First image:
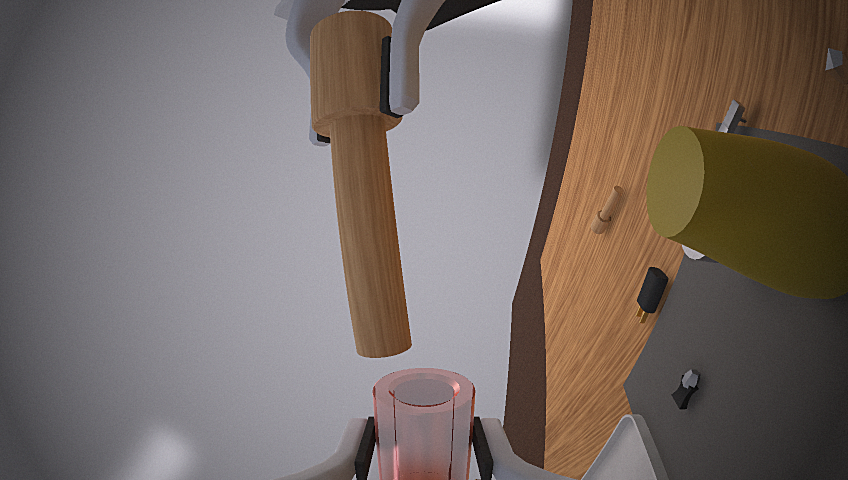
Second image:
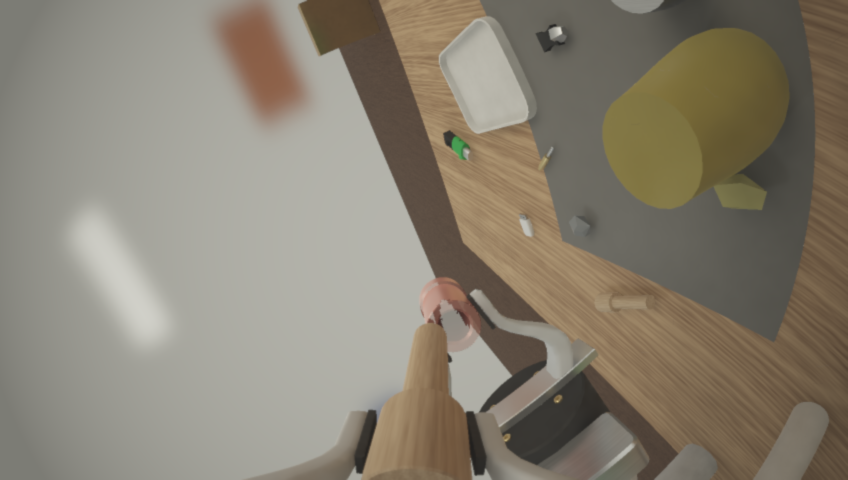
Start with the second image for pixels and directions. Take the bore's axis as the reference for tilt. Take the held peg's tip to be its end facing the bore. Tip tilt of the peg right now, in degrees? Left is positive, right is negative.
-6°

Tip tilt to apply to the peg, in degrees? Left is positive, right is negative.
+6°

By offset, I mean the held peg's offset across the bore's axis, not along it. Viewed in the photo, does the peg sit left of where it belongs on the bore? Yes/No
Yes

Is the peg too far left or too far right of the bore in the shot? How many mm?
Left, 12 mm

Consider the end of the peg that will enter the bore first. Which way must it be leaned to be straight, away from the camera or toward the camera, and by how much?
Away from the camera, 2°

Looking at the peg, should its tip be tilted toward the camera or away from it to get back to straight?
away

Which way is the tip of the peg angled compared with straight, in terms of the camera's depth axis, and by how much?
Toward the camera, 2°
